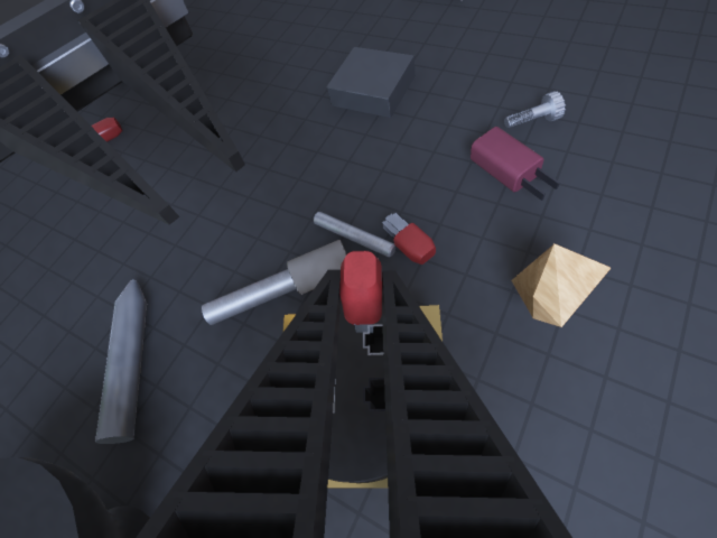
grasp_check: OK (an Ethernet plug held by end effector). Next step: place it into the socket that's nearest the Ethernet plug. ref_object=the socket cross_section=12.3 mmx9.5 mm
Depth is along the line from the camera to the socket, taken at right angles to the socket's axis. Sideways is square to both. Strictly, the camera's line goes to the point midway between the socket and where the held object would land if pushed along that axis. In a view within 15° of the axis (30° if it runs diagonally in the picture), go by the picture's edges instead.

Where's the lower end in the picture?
[364, 318]

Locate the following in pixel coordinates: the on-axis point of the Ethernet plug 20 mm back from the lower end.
[362, 295]

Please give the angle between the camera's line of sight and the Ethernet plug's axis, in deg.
22.9

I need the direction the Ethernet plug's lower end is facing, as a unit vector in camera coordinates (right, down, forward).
[0.05, 0.49, 0.87]

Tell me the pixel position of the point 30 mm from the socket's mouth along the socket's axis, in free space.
[367, 314]

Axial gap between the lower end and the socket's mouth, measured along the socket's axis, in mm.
27 mm

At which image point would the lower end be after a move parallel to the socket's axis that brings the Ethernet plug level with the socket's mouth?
[374, 340]

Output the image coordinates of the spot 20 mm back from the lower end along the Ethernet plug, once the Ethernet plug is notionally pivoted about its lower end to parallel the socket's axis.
[355, 297]

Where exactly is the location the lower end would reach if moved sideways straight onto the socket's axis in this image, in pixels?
[368, 317]

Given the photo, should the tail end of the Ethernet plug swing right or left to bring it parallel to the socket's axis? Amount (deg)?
7.1° left

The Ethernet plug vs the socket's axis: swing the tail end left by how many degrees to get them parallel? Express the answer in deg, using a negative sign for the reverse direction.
+7.1
